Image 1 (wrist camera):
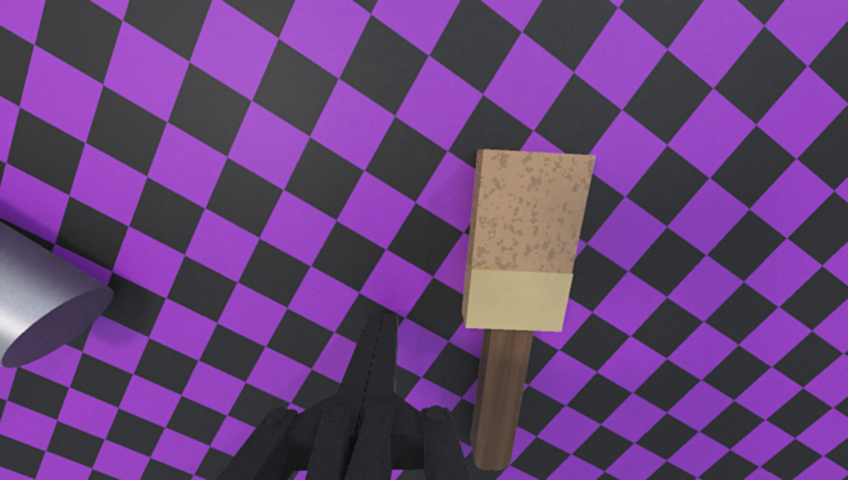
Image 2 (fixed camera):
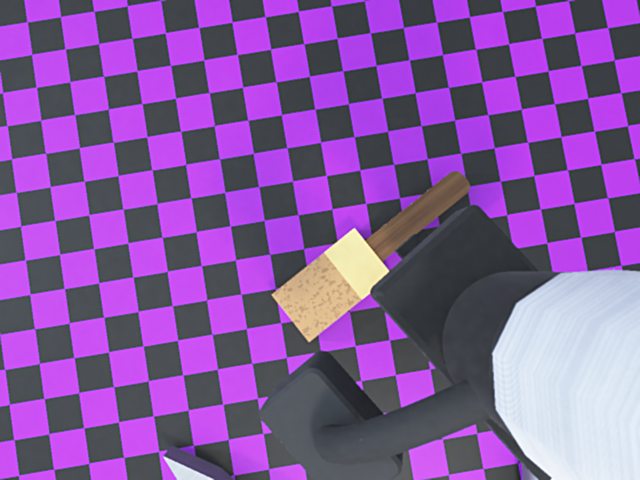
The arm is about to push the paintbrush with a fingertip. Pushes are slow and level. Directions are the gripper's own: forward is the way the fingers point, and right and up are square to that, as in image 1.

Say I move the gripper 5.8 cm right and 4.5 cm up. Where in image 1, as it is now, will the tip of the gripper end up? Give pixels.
[525, 224]

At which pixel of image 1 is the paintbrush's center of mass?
[511, 307]

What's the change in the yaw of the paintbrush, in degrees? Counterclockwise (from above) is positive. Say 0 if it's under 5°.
-18
